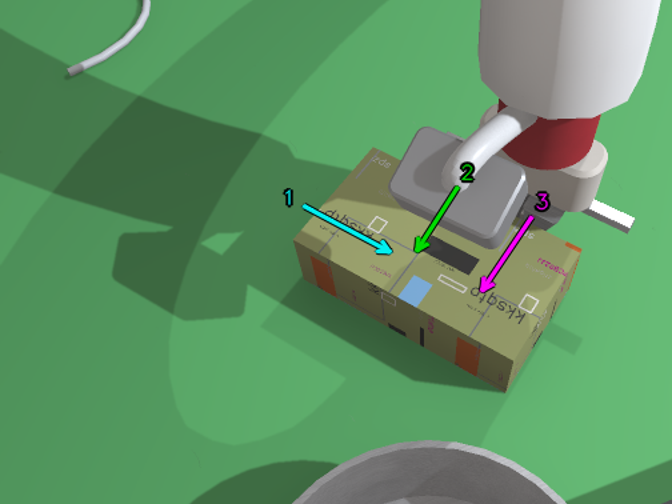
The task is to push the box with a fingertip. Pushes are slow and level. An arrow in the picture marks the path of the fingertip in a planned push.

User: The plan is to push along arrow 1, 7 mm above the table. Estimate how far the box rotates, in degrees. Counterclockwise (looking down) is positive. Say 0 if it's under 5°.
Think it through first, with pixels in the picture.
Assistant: The push goes from (304, 206) to (389, 251).
In the picture, it goes mostly right.
The center of mass is at (436, 265). Projected to the push's height, it's at (436, 278).
The push's line passes through the center of mass.
Pushing right, through the center of mass, slides it with almost no turn.
Answer: 0
